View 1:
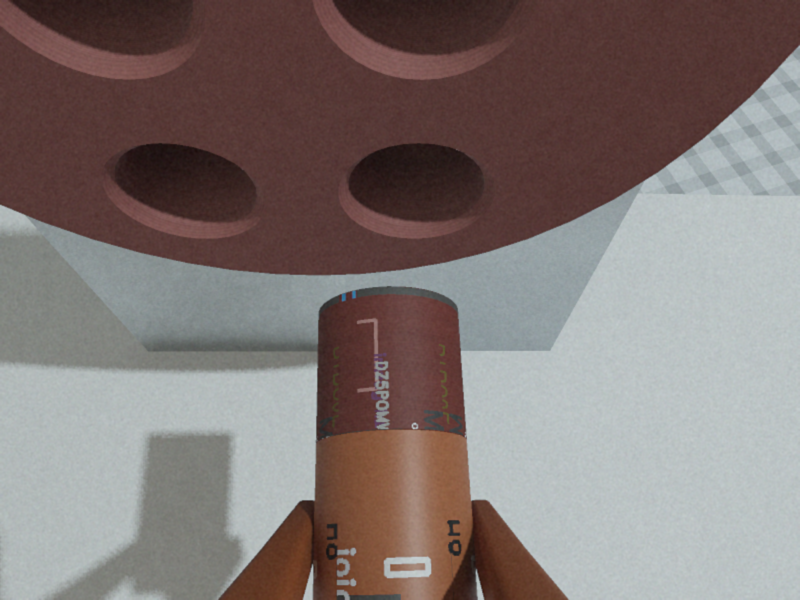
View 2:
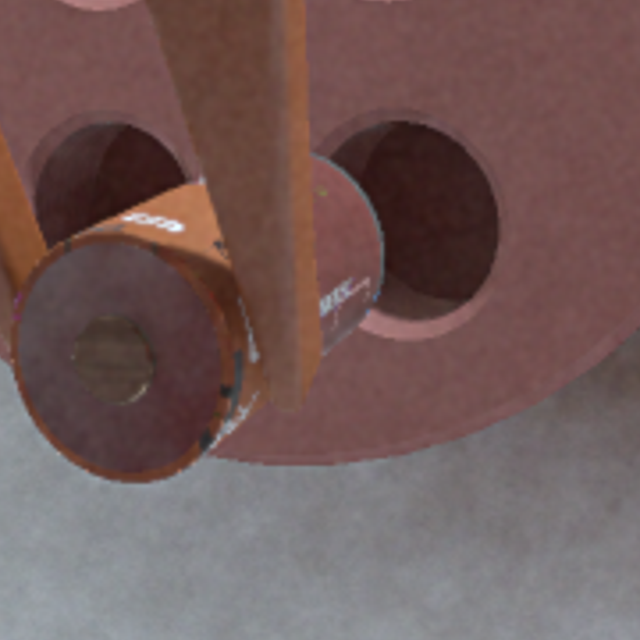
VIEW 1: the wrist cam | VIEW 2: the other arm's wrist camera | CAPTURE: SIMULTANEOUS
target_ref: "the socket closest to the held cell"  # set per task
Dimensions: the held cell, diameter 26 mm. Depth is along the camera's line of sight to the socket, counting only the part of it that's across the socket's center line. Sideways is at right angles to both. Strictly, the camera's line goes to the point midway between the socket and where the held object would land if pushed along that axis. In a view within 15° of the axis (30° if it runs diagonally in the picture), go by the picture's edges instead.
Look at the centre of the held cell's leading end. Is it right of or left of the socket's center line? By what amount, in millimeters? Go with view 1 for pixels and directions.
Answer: Left, 5.7 mm

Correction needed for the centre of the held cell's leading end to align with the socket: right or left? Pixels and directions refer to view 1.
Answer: Right

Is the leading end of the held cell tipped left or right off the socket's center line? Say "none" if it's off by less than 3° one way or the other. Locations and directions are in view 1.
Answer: none
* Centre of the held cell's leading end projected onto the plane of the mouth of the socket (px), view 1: (389, 196)
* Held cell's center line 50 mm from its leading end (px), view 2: (117, 357)
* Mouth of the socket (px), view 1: (416, 196)
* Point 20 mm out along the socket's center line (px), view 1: (418, 280)
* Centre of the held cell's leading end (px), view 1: (388, 312)
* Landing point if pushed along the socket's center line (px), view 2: (361, 222)
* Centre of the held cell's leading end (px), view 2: (289, 247)

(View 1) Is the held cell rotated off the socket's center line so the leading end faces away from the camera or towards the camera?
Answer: Towards
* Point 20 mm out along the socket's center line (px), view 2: (349, 241)
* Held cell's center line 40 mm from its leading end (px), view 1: (393, 541)
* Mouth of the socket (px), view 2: (399, 222)

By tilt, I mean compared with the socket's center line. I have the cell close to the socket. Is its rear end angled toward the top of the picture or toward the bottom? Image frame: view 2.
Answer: Bottom

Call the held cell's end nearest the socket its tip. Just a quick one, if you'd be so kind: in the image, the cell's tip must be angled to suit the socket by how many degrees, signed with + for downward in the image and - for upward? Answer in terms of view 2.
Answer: +5.3°
